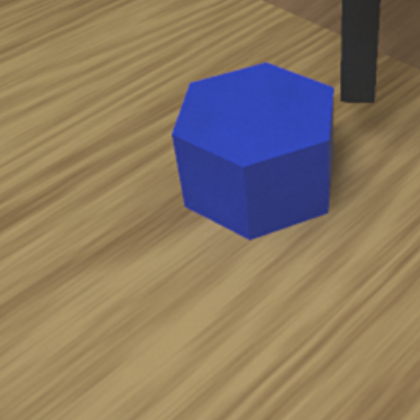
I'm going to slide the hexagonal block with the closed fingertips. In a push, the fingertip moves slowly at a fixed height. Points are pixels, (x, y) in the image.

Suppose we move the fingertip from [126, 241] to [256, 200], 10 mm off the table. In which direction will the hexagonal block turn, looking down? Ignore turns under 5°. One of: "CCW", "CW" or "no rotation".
CCW
